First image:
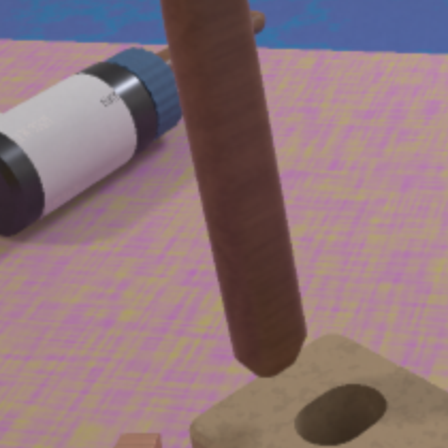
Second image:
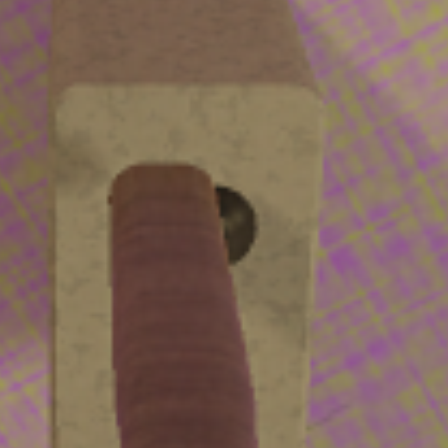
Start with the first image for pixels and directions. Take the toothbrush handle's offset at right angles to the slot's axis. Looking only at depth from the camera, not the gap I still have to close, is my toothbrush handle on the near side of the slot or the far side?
It's on the far side.
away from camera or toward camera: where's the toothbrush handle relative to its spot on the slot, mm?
away from camera, 4.2 mm
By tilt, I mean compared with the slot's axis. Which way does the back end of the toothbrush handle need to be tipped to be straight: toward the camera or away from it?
The back end needs to be tipped toward the camera.
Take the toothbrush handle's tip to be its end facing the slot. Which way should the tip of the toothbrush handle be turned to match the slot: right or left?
Left
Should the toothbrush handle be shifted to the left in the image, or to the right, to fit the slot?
It should be shifted to the right.
